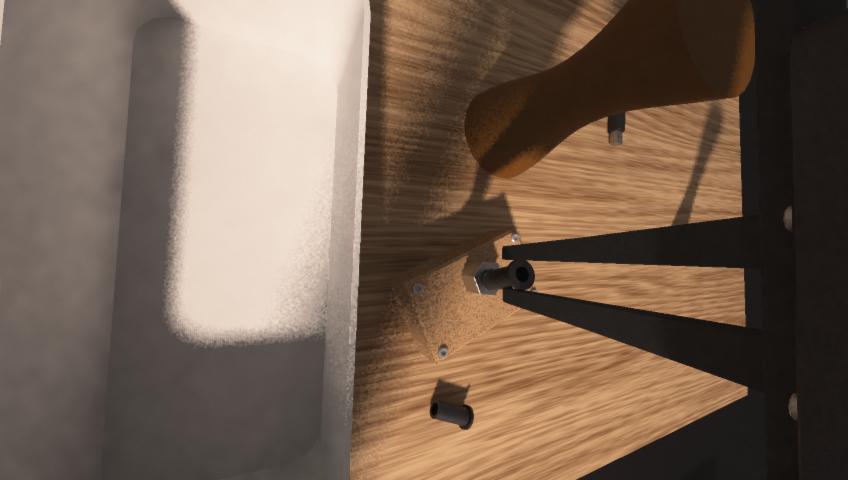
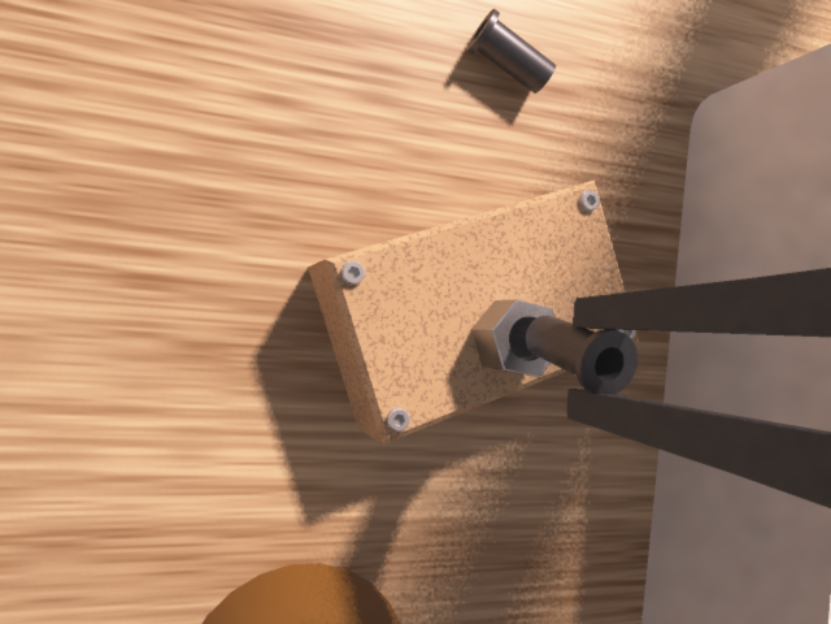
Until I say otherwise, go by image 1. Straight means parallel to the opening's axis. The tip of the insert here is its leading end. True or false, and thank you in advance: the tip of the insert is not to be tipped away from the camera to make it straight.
True
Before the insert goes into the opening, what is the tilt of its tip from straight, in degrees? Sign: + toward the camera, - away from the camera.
-5°
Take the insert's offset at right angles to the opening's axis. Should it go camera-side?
No.
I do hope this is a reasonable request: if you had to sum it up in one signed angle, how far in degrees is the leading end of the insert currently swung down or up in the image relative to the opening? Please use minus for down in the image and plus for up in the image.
-11°
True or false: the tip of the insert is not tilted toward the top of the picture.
True
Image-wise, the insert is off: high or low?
Low
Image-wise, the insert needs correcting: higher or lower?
Higher
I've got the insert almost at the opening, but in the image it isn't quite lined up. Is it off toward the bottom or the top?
bottom
